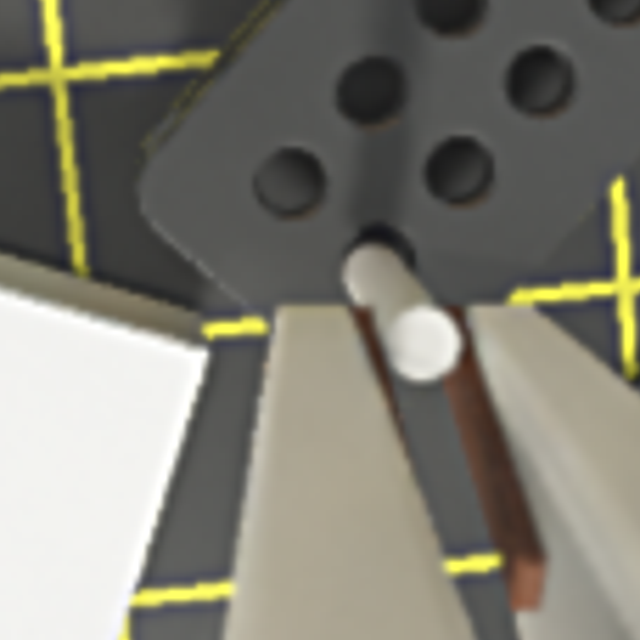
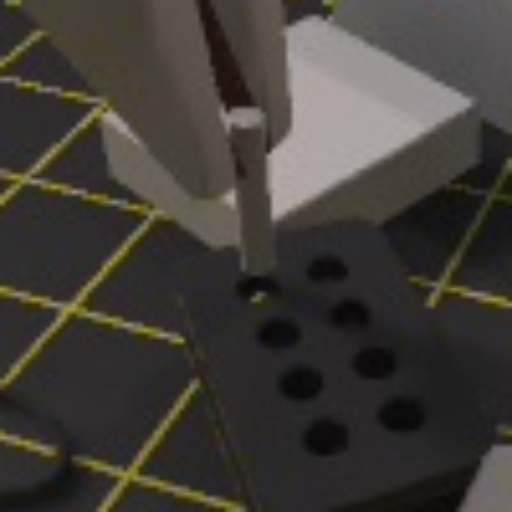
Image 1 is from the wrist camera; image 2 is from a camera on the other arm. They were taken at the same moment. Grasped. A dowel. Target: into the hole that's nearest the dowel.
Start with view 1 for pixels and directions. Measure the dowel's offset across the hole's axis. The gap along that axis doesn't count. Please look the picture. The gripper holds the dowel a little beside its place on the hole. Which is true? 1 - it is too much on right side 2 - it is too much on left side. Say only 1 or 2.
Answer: 2
